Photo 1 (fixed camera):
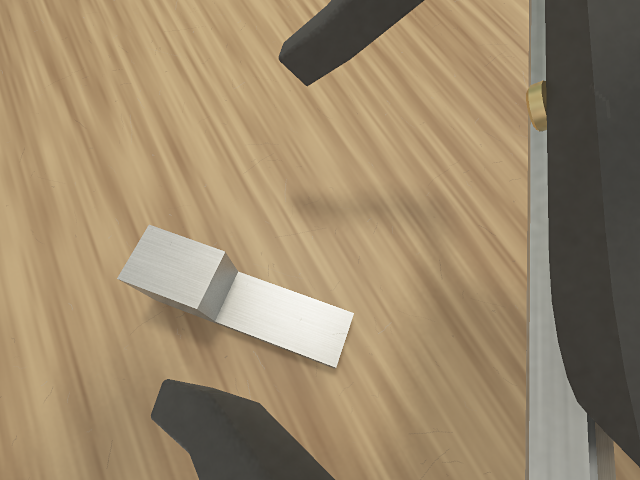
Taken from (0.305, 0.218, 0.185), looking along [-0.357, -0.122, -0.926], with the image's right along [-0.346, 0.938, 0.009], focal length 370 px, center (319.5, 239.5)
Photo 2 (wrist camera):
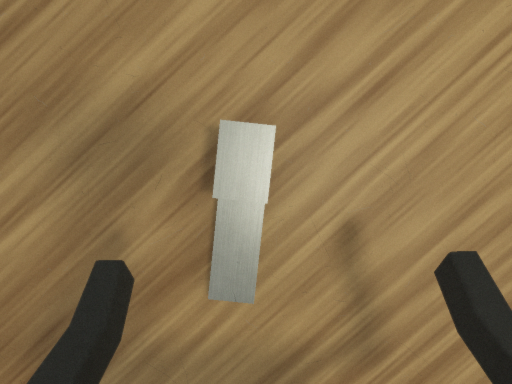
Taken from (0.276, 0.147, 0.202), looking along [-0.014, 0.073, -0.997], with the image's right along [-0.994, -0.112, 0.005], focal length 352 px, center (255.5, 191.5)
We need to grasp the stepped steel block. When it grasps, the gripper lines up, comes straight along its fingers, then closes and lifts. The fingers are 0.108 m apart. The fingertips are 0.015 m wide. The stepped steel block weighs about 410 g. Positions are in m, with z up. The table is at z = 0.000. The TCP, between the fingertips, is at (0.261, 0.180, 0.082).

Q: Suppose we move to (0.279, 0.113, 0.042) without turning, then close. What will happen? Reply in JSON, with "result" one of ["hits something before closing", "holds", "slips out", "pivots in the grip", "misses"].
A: {"result": "misses"}

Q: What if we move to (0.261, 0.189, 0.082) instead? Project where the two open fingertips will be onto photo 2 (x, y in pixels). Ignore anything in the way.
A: (127, 296) and (436, 288)

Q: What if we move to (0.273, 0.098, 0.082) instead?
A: (112, 24) and (440, 16)

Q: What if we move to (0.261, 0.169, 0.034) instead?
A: (166, 218) and (391, 213)
